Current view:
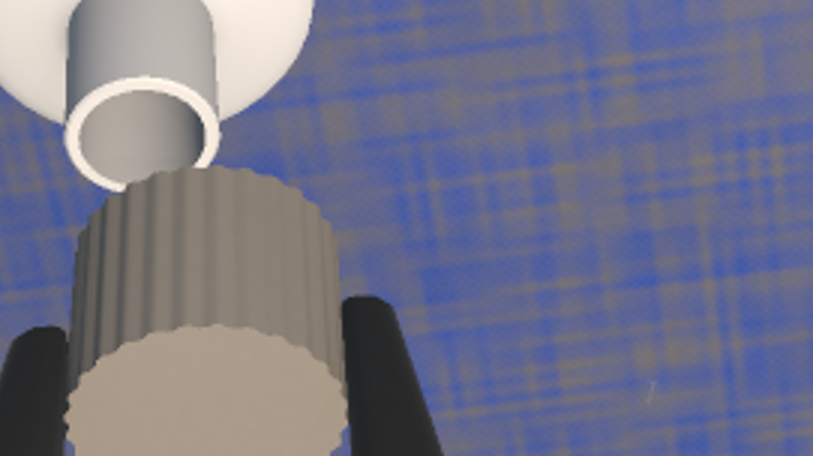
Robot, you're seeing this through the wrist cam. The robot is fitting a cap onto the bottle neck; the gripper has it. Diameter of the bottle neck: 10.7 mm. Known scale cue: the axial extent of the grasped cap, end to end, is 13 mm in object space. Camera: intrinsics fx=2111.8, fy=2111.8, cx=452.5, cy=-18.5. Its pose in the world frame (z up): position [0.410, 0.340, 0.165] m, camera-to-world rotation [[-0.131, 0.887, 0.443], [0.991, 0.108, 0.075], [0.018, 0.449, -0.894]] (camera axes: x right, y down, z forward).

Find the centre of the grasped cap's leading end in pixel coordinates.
[207, 259]
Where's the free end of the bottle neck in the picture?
[142, 139]
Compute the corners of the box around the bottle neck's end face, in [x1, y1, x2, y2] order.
[64, 79, 219, 196]
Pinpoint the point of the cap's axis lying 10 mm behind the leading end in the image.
[207, 379]
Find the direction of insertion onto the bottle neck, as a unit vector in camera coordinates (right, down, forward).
[-0.13, -0.59, 0.80]
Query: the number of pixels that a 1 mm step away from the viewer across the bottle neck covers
11.0
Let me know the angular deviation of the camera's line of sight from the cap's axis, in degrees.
46 degrees
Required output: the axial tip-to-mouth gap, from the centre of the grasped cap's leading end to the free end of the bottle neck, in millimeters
13.4 mm
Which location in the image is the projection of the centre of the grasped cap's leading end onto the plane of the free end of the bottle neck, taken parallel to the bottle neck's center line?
[200, 125]
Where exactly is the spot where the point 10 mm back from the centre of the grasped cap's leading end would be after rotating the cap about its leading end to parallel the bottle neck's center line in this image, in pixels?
[213, 374]
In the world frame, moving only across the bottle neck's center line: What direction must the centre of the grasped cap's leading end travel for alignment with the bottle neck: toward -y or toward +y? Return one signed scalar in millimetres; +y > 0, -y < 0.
-3.9
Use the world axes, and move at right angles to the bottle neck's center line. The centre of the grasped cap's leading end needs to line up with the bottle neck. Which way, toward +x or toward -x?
+x
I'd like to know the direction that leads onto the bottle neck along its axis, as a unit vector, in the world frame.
[-0.15, -0.13, -0.98]
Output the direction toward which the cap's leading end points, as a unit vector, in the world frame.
[-0.20, -0.10, -0.97]
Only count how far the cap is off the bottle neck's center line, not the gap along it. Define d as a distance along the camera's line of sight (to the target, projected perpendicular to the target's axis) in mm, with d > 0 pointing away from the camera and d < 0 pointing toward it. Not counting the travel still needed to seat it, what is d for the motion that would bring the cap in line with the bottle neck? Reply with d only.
1.0
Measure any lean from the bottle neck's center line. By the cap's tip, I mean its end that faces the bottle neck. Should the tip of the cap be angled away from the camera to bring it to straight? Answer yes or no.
yes
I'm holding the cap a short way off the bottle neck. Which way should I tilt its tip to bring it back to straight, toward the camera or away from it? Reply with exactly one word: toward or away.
away
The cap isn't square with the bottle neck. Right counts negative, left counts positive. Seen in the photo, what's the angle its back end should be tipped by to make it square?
-2°
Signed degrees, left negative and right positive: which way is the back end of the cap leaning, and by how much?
-2°
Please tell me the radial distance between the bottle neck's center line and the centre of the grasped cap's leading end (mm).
4.1 mm
